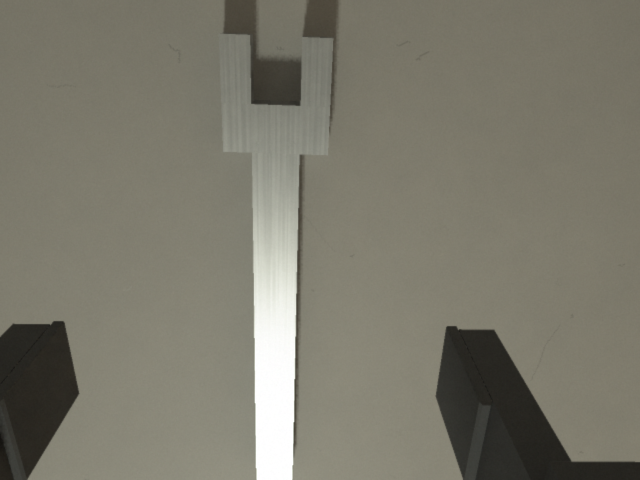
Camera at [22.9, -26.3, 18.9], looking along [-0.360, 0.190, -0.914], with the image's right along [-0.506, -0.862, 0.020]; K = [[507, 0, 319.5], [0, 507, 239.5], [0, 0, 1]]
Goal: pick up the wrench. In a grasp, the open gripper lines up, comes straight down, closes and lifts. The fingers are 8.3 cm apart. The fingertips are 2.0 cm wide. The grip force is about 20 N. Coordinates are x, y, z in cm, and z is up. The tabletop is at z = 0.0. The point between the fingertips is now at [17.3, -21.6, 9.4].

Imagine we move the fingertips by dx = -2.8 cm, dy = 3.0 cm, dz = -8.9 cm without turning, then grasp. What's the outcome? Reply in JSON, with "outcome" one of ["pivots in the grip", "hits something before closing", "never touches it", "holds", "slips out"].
{"outcome": "holds"}
